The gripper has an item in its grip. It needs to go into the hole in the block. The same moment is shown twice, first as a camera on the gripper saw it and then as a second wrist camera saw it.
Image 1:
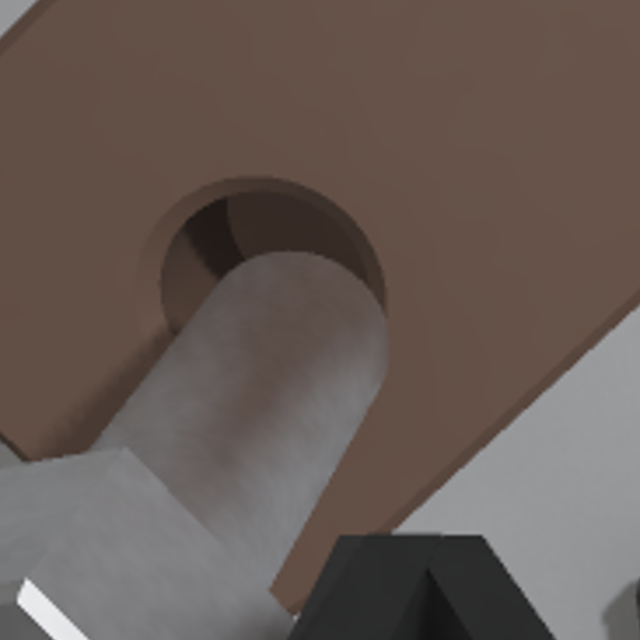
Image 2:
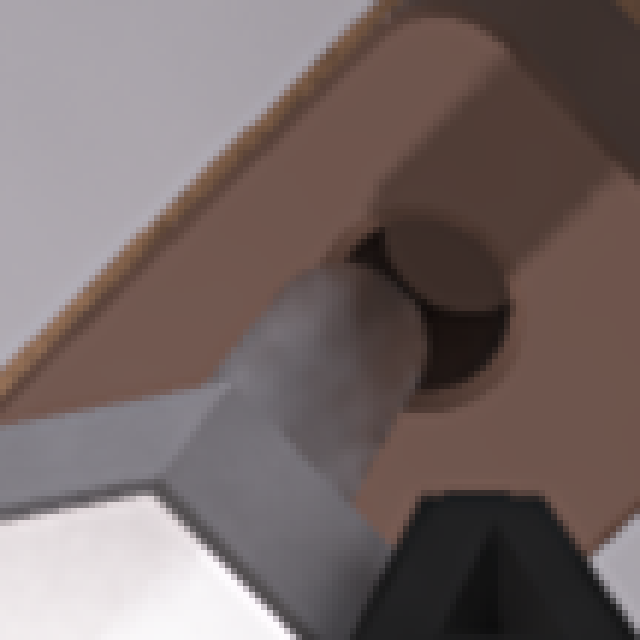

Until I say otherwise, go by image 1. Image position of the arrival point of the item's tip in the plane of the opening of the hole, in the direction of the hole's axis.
[321, 301]
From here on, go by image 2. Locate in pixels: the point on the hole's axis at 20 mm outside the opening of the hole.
[351, 422]
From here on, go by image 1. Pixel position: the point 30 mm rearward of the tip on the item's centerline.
[134, 586]
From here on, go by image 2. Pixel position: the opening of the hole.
[419, 310]
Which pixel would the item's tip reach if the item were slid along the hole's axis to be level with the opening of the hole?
[367, 307]
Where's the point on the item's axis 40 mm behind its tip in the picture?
[171, 607]
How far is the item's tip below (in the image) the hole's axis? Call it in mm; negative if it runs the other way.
-0.2
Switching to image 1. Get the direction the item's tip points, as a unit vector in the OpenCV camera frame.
[0.02, -0.28, 0.96]
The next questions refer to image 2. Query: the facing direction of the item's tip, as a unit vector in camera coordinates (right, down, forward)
[-0.02, -0.23, 0.97]
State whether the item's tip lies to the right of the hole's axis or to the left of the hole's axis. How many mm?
Left, 3.0 mm
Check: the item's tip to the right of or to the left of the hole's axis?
Left
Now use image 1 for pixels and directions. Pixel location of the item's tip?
[295, 342]
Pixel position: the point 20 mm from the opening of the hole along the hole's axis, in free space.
[170, 425]
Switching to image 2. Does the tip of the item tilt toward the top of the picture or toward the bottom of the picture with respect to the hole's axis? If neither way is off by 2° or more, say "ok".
ok
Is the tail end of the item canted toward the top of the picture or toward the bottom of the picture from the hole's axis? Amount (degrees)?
Up, 1.5°
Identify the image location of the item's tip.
[343, 343]
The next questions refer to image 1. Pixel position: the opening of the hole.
[260, 298]
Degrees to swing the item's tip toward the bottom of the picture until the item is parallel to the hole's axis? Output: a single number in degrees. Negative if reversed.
1.5
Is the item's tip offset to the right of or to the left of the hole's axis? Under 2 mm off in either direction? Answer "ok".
Right
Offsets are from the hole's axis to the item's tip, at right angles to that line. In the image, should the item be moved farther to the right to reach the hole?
No
